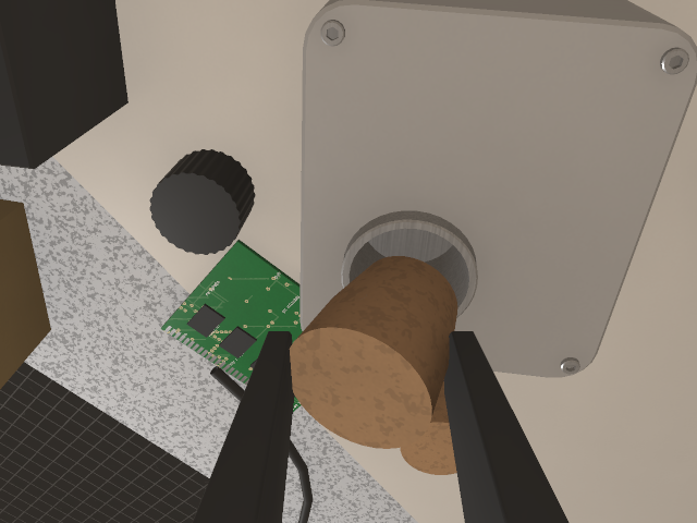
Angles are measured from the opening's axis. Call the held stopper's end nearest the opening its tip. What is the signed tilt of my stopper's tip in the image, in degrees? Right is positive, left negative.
17°

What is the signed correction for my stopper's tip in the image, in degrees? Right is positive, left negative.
-17°

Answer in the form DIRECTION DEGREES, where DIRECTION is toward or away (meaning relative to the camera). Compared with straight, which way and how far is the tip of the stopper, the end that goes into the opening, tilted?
toward 2

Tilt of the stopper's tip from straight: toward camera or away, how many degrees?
Toward, 2°

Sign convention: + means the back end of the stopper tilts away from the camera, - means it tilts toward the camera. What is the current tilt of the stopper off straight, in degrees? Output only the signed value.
+2
